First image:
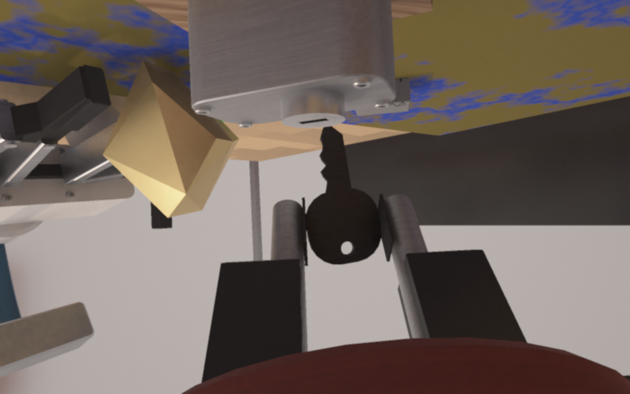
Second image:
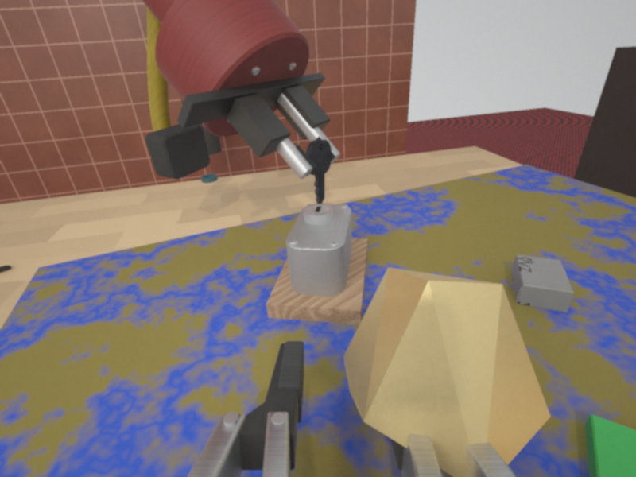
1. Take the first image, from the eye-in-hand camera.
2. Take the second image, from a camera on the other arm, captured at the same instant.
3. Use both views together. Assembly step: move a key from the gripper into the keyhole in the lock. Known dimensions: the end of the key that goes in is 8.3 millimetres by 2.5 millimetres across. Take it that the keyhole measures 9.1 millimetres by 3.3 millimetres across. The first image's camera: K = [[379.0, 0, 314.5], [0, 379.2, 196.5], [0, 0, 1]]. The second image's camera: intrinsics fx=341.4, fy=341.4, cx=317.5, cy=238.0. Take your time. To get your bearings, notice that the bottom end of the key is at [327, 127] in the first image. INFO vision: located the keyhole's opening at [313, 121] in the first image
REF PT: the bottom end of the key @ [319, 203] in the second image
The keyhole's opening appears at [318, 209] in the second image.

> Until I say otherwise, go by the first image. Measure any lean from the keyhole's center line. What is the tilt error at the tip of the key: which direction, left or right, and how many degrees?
Left, 6°
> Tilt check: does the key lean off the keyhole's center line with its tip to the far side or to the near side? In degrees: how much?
1° to the far side
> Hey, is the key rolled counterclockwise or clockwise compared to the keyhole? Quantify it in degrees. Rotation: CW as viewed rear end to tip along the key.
28° clockwise
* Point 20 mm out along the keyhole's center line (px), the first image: [316, 186]
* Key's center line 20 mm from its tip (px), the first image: [337, 192]
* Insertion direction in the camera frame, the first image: [-0.05, -1.00, 0.03]
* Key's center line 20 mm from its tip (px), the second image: [319, 173]
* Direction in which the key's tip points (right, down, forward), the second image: [0.01, 0.92, 0.40]
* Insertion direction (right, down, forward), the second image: [0.06, 0.87, 0.49]
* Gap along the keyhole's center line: 2.4 mm
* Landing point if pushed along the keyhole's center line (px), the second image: [319, 206]
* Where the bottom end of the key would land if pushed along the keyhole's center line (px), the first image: [326, 119]
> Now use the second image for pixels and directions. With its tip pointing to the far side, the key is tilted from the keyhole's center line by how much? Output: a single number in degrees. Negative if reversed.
-6
